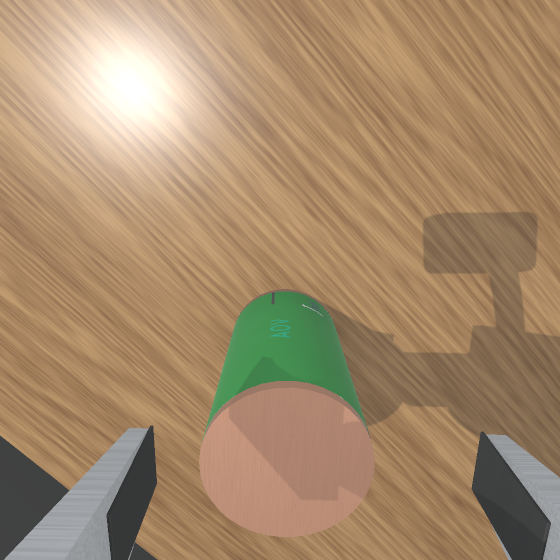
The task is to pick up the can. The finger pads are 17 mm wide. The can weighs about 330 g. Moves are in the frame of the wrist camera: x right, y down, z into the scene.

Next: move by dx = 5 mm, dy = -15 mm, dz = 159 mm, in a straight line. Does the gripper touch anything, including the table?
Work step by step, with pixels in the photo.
Path of the gripper's tip: [315, 457] to [303, 328]
Height above the table: 168 mm to 11 mm
After 94 mm, a finger hits the can at [201, 446].
Answer: Yes

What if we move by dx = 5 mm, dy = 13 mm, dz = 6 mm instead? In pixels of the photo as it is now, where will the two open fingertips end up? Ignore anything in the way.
[181, 493] and [485, 499]

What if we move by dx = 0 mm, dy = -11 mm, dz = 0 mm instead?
[155, 412] and [475, 418]

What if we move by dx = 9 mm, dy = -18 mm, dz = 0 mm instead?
[193, 381] and [513, 387]
